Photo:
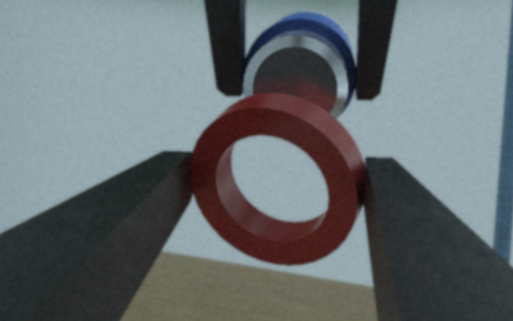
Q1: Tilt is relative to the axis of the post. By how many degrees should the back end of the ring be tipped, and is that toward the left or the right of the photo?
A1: 16.5°, toward the right.

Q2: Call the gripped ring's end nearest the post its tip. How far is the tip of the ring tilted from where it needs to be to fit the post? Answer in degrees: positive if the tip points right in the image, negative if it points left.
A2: +16.5°

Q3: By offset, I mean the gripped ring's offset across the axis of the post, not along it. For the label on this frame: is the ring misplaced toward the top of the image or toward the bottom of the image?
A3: Bottom

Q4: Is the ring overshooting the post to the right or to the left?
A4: left

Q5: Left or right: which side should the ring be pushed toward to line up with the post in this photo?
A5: right

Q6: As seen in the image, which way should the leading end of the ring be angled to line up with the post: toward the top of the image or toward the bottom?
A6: bottom
